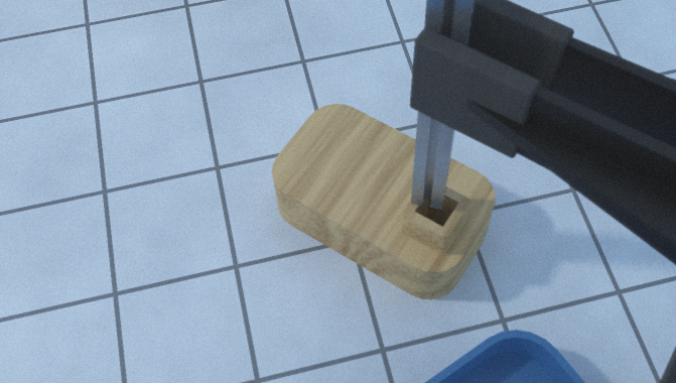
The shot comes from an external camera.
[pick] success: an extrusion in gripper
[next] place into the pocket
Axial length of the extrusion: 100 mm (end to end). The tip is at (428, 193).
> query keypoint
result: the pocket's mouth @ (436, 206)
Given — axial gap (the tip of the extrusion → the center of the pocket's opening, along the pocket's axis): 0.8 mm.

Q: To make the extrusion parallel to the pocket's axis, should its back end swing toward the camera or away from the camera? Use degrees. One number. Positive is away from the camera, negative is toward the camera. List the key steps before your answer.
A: If it were straight, the extrusion would be seen about 30° from end-on
It's seen about 29° from end-on
Its back end leans 30 - 29 = 1° toward the camera, so its tip points away from the camera
Answer: 1

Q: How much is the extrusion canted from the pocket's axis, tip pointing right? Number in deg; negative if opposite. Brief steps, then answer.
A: Tip at (428, 193)
50 mm back along its center line: (439, 103)
If it were straight, that would be at (441, 100)
The difference has a component of 1.5 px left
At about 3.72 px/mm, that's 1.5 / 3.72 = 0.4 mm
Its back end leans asin(0.4 / 50) = 0° that way
Answer: 0

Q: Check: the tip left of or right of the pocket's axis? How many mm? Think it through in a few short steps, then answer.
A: Tip at (428, 193), pocket at (436, 206)
Gap along the axis ≈ 0.8 mm
Pushed straight in, it lands at (428, 194)
Its miss has a component of 9.8 px left
Scale that way ≈ 3.11 px/mm
Offset = 9.8 / 3.11 = 3.2 mm
Answer: Left, 3.2 mm

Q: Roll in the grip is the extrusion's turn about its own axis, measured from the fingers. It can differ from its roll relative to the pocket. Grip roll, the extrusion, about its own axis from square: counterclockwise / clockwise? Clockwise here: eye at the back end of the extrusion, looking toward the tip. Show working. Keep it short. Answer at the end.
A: Across its tip, its midline runs from (413, 190) to (444, 196)
Square in the fingers, that would run from (415, 186) to (442, 200)
So it's rolled about 20° counterclockwise
Answer: Counterclockwise

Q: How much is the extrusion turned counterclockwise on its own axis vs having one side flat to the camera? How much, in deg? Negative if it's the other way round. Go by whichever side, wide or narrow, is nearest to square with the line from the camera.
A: -5

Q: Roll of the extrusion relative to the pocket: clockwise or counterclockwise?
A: Counterclockwise

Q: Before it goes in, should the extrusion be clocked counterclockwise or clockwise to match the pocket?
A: clockwise

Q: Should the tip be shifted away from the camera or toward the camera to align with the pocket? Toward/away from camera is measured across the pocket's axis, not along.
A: Toward

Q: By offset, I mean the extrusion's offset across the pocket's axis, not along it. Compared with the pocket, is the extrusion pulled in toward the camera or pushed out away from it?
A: Pushed out
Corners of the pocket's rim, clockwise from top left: (430, 187), (459, 202), (443, 226), (414, 211)
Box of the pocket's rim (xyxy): [414, 187, 459, 226]
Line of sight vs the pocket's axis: 29°
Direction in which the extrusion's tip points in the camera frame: [0.01, 0.49, 0.87]
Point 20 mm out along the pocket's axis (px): (441, 174)
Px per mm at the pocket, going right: 3.1
